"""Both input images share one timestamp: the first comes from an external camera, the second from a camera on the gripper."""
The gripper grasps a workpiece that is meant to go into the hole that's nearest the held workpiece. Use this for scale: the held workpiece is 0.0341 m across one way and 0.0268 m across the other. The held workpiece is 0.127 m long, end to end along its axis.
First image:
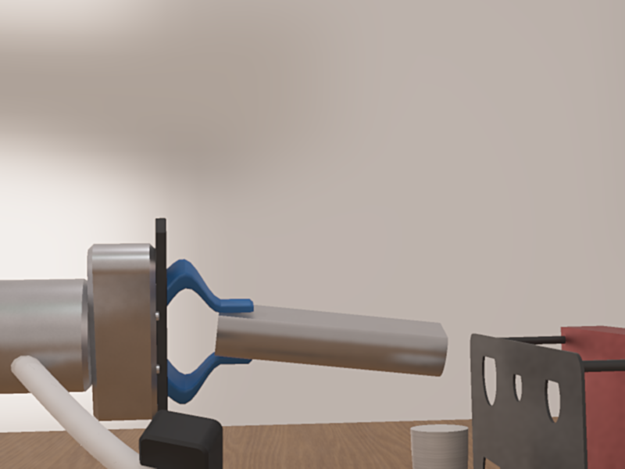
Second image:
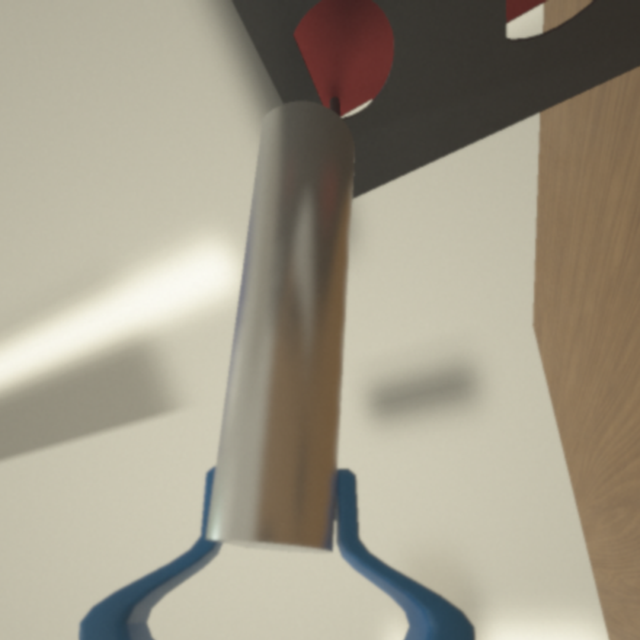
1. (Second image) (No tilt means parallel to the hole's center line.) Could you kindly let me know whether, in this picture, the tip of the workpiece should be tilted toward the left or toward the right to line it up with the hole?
The tip should be tilted toward the left.
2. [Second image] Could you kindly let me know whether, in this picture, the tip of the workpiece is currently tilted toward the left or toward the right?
The tip is tilted toward the right.
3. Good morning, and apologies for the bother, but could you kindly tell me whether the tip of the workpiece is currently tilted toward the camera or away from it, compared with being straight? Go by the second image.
Toward
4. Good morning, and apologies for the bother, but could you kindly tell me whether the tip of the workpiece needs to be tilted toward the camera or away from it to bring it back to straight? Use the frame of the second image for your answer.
Away
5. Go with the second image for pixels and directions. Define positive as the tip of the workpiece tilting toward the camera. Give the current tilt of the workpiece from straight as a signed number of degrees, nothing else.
2
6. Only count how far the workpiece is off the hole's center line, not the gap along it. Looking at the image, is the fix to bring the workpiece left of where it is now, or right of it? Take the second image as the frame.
The fix is to bring it right.
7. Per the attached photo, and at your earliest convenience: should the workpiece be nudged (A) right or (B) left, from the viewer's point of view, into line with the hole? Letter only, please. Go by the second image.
A
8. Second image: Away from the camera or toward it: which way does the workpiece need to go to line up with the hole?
toward
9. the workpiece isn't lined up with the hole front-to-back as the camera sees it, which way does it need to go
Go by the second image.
forward, toward the camera
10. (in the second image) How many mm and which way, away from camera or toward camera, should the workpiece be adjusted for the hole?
9.4 mm toward the camera.
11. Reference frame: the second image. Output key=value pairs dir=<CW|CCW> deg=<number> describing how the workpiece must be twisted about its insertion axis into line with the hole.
dir=CCW deg=15
